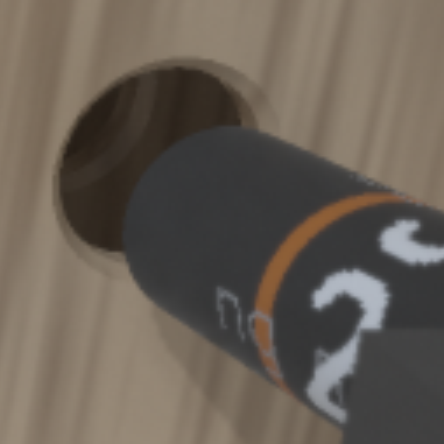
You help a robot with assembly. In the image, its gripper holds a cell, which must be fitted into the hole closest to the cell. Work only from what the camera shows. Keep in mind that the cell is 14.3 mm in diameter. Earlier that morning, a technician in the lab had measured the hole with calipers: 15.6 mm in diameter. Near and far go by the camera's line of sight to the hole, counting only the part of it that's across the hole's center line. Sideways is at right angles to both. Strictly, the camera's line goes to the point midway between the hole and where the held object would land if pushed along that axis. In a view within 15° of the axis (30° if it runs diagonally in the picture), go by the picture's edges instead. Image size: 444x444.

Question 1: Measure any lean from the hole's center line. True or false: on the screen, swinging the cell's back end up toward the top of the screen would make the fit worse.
True
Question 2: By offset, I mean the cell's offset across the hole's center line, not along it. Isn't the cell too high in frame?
No
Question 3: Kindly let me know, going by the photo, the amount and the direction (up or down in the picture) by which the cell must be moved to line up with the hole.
Up, 1.0 mm
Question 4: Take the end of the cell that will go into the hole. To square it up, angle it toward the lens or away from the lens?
Toward the lens
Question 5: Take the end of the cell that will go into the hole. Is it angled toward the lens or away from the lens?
Away from the lens
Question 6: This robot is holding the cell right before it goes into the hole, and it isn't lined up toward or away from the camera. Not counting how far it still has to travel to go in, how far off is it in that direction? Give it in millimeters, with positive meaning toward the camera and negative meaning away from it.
-1.1 mm
